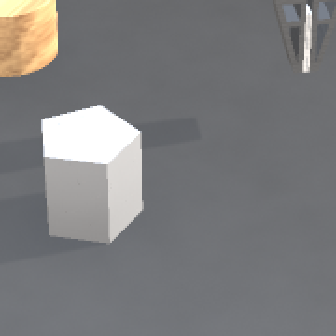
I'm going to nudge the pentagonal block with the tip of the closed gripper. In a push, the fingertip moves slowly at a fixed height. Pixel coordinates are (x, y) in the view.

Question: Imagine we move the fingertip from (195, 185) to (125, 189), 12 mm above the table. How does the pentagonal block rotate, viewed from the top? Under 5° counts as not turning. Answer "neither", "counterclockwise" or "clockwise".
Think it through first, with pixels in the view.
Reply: In the view, it goes mostly left.
The center of mass is at (88, 174). Projected to the push's height, it's at (89, 190).
The push's line passes through the center of mass.
Pushing left, through the center of mass, slides it with almost no turn.
Answer: neither
